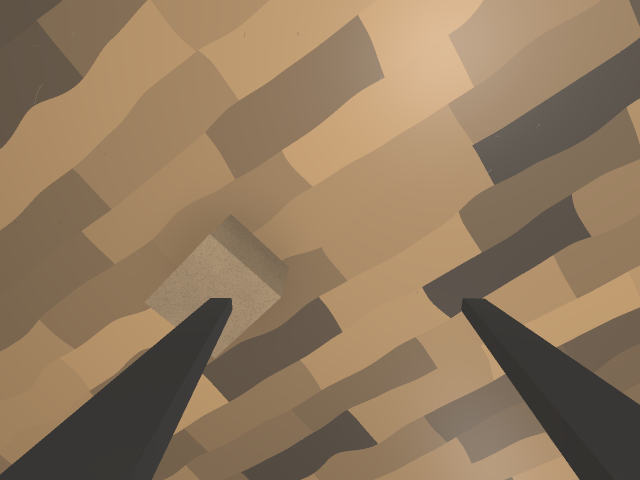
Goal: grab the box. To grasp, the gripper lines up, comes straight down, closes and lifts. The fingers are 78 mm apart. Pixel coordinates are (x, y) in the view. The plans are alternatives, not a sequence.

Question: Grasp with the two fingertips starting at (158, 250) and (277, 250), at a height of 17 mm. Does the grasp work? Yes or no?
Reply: No

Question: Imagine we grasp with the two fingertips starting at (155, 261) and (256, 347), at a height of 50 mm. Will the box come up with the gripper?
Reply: No.

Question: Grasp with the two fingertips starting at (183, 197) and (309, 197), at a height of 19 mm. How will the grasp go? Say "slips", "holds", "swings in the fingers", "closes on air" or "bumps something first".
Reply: closes on air

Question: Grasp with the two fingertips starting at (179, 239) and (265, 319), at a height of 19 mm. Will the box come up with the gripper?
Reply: Yes

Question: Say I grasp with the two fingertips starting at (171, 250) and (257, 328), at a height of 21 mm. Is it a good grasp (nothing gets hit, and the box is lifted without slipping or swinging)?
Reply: Yes.

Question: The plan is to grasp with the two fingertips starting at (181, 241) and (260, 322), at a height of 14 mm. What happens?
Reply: It's held firmly, and lifts cleanly.

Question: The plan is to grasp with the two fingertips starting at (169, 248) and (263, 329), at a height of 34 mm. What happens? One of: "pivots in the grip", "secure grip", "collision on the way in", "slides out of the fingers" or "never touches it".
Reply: secure grip

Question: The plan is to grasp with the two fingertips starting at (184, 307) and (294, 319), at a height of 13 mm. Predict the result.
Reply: It slips out as the fingers close.

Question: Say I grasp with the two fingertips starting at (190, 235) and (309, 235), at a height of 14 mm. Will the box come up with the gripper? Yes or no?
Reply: No
